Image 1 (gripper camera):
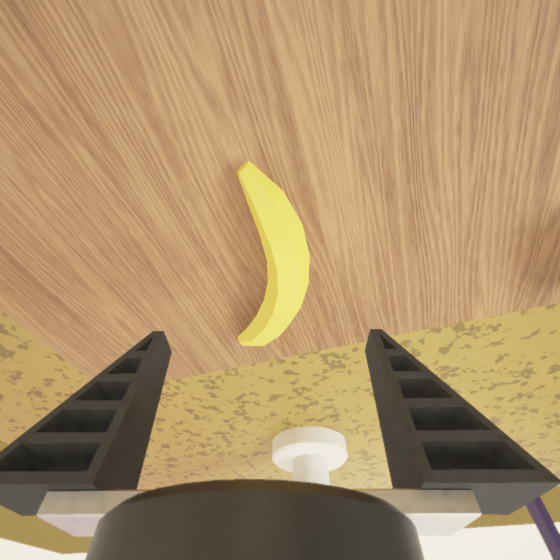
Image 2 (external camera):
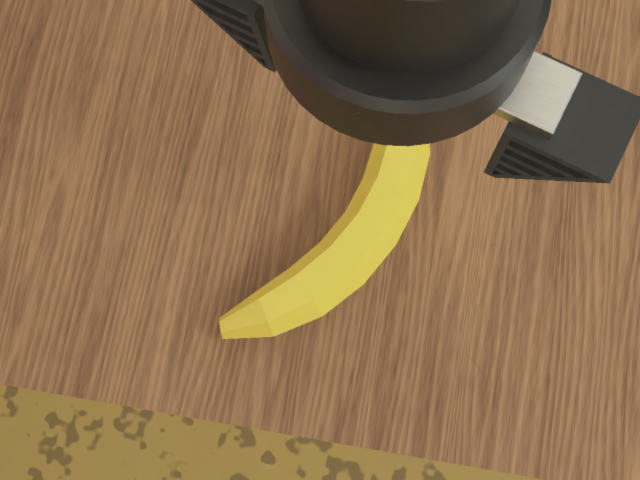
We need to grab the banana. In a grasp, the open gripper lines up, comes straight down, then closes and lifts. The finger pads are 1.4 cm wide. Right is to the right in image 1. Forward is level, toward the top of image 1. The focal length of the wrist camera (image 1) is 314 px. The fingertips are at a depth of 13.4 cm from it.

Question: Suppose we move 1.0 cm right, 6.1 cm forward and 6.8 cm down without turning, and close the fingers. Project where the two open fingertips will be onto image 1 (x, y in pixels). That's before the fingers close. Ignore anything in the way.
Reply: [198, 141] and [381, 138]

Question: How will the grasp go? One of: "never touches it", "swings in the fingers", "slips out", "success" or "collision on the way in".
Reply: never touches it

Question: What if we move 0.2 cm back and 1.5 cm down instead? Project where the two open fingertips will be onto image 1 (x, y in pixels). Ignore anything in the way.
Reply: [178, 319] and [360, 317]

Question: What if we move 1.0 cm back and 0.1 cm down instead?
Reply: [173, 352] and [362, 351]
